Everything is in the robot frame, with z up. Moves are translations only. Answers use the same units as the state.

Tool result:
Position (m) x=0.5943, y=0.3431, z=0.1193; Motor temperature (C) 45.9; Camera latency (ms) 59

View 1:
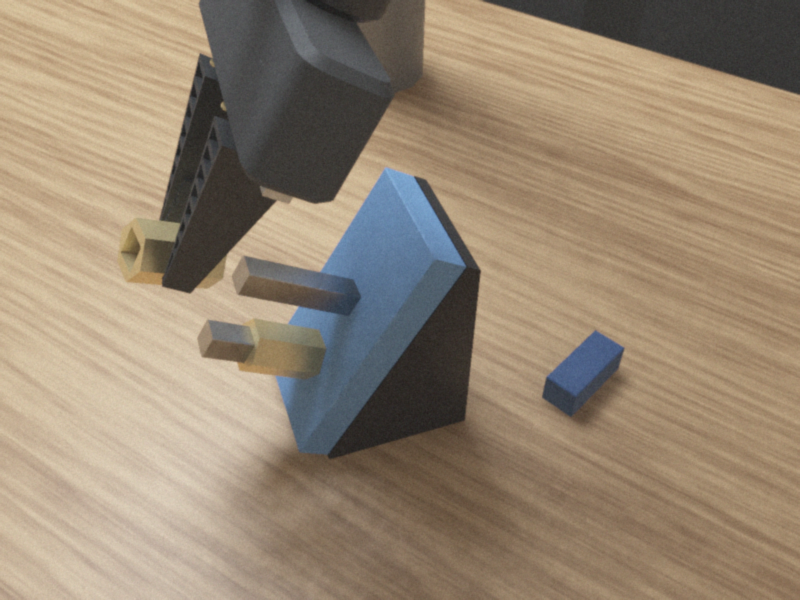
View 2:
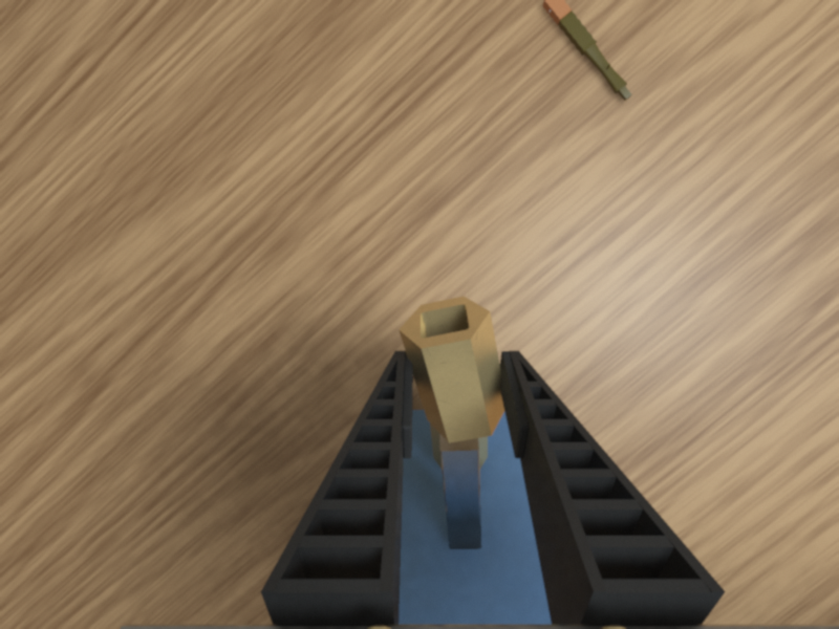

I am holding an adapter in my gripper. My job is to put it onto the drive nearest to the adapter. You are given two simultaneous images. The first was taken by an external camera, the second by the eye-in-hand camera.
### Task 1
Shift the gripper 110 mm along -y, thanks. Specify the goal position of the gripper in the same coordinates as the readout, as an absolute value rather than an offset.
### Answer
x=0.5943, y=0.2331, z=0.1193
